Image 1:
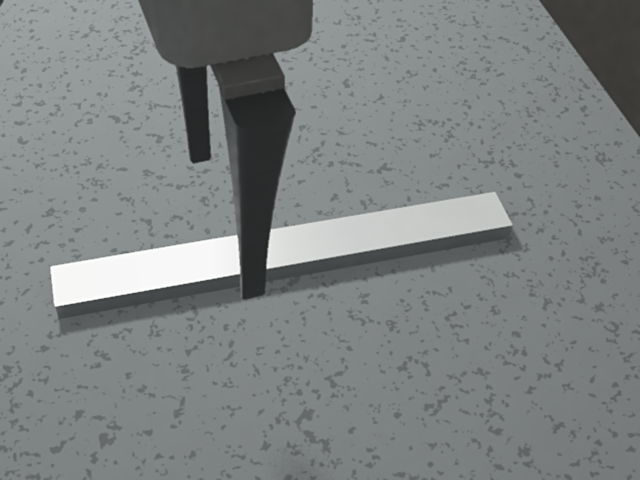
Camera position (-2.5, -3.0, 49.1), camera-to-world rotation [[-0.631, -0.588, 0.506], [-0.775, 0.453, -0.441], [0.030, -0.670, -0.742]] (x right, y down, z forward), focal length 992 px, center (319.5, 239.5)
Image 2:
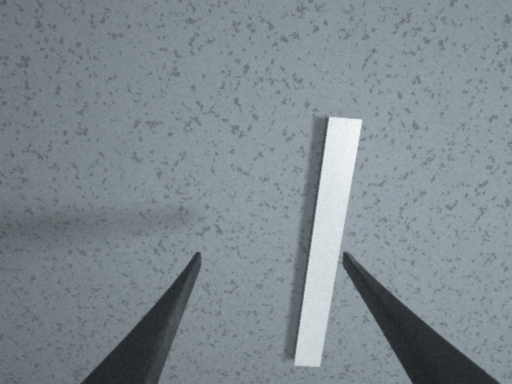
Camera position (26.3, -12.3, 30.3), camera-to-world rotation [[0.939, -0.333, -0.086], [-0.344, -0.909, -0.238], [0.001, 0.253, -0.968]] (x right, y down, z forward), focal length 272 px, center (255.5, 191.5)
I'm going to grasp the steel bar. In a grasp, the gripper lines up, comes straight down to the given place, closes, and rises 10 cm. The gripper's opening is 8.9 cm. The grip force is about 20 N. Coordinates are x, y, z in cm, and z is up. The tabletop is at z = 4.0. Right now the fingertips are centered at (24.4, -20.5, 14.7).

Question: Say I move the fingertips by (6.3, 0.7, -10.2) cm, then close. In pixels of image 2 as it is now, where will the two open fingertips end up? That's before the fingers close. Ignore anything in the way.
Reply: (279, 180) and (371, 180)

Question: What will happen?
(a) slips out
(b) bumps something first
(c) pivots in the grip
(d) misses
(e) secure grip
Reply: c

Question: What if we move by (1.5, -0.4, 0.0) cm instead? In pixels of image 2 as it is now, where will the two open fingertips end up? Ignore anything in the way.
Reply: (226, 256) and (367, 255)

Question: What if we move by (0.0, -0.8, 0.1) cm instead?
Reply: (206, 270) and (346, 269)

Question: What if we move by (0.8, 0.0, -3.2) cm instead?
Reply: (218, 234) and (339, 233)
